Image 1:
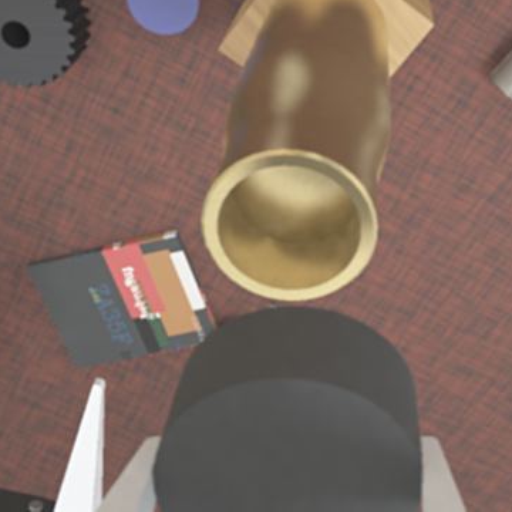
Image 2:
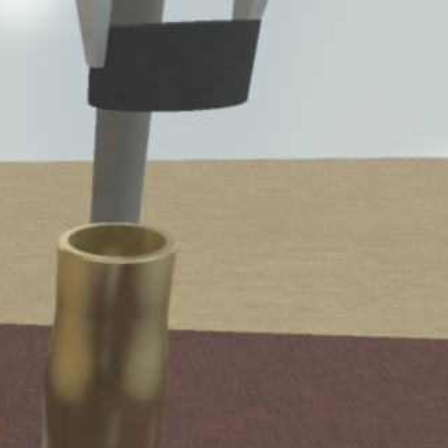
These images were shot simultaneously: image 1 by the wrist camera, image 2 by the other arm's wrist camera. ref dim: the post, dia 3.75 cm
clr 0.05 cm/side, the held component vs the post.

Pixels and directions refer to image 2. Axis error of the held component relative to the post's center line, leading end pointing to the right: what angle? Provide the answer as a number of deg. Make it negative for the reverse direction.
0
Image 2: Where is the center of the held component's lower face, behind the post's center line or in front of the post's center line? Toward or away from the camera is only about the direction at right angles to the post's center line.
in front
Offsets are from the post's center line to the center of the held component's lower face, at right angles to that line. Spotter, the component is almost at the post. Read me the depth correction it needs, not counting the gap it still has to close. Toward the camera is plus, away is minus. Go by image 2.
-6 mm
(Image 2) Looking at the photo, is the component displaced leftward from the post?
No
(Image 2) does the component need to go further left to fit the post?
yes
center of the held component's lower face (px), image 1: (297, 403)
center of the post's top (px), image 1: (289, 230)
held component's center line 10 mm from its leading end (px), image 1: (292, 447)
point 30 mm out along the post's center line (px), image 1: (272, 318)
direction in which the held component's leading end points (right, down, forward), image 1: [-0.01, -0.40, 0.92]
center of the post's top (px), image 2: (116, 239)
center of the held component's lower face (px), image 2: (164, 101)
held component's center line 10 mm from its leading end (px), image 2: (169, 58)
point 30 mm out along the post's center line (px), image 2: (124, 138)
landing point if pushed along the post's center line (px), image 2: (148, 247)
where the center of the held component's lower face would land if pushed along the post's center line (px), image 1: (314, 270)
